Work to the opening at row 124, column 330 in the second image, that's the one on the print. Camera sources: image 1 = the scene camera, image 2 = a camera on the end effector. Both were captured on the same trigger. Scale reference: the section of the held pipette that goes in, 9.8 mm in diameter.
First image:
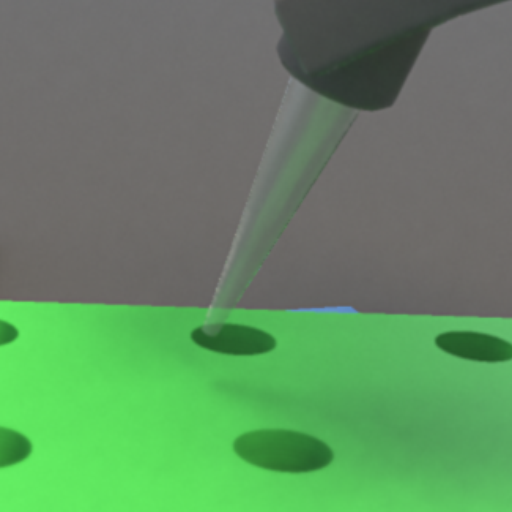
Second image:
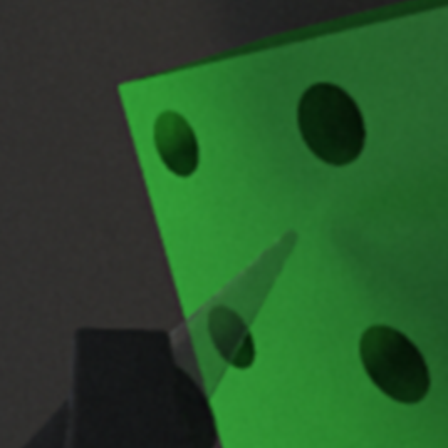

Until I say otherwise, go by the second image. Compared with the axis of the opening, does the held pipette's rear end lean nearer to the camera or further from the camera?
Nearer
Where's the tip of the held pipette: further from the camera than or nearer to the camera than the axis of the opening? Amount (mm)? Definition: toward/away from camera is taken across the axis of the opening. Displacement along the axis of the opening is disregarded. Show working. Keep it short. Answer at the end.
The second image: tip at [292, 235], opening at [330, 124]
The first image: tip at [209, 331], opening at [233, 339]
Let g be the gap along the axis, d the offset away from the second image's camera, and s the offset downward in the second image
s ≈ 12.0 mm
In the second image it looks 10.9 mm out along the axis: 0.7 g + 0.71 d - 0.05 s = 10.9
In the first image it looks 0.6 mm out along the axis: 0.93 g - 0.16 d - 0.32 s = 0.6
Solving: g = 6.5 mm, d = 9.8 mm
Answer: Further, 9.8 mm
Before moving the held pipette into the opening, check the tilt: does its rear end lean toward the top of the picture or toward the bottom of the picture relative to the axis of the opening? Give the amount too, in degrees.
Down, 15°
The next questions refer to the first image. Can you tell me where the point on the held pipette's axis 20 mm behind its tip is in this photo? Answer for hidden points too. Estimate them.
[272, 203]
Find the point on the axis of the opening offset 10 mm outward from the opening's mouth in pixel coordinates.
[240, 272]
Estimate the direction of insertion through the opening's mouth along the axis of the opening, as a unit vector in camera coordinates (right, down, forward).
[-0.11, 0.93, 0.34]
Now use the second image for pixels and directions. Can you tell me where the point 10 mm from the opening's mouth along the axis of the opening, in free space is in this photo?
[280, 145]
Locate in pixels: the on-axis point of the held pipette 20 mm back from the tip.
[229, 313]
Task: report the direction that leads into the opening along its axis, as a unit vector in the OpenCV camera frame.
[0.80, -0.30, 0.51]
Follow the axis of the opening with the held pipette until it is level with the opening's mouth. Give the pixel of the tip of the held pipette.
[322, 220]
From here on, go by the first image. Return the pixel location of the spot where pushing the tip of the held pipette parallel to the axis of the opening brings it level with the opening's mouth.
[204, 377]
